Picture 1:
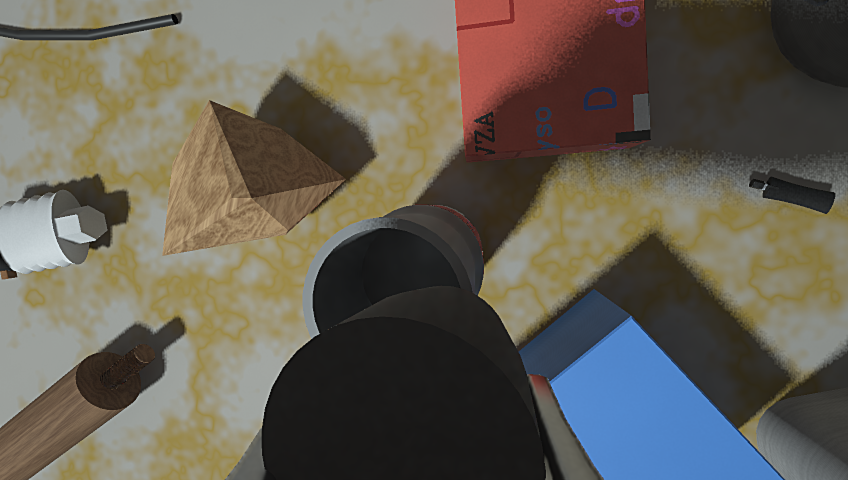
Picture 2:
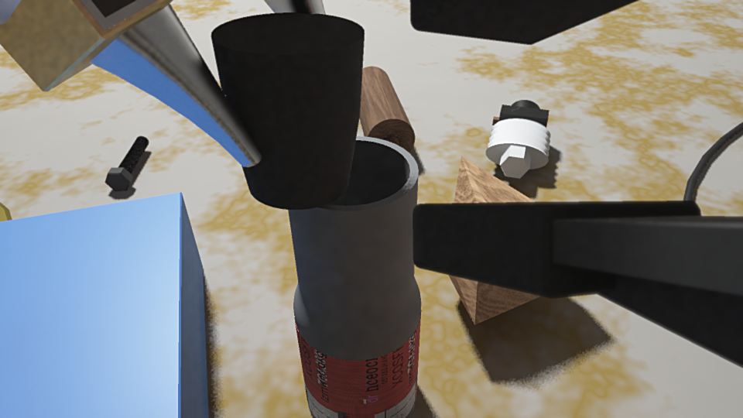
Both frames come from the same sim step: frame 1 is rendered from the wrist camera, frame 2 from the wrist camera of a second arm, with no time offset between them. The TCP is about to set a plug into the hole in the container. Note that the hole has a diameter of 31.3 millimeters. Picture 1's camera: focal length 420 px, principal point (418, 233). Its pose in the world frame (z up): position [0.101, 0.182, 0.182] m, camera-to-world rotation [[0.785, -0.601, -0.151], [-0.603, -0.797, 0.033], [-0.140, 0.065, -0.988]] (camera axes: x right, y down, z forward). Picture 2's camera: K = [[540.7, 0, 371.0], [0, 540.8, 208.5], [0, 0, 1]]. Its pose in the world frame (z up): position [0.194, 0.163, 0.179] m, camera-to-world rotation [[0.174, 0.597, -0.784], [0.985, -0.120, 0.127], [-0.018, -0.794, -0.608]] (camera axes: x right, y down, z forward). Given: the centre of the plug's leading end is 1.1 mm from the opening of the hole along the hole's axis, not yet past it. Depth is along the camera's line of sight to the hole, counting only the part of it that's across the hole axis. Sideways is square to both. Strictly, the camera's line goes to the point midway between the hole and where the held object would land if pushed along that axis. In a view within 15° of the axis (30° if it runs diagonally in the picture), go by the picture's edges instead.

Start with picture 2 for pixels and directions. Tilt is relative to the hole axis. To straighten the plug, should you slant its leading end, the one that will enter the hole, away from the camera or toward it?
away
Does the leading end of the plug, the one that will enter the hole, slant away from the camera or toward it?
toward
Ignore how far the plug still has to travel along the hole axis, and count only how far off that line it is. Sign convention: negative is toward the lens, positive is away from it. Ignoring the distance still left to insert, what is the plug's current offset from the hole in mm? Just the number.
-5.7
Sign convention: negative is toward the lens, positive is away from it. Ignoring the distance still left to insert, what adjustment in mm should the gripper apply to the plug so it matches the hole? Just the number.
5.7
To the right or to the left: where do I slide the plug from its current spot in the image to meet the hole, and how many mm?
To the right, 13.6 mm
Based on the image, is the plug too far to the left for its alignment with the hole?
Yes
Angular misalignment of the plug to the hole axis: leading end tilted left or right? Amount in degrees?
2 degrees left
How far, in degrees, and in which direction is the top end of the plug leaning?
2° to the right
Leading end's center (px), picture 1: (445, 348)
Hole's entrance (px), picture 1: (385, 304)
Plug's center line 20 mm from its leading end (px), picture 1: (425, 391)
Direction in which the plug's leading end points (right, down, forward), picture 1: [0.22, -0.07, 0.97]
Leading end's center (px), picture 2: (299, 182)
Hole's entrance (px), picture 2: (350, 170)
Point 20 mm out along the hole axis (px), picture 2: (347, 100)
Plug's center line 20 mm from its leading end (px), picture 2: (294, 108)
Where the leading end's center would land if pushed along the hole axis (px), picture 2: (299, 186)
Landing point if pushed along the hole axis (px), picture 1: (445, 346)
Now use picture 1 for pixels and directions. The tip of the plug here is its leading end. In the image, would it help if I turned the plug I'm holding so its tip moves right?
No
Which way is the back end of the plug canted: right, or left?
It's canted left.
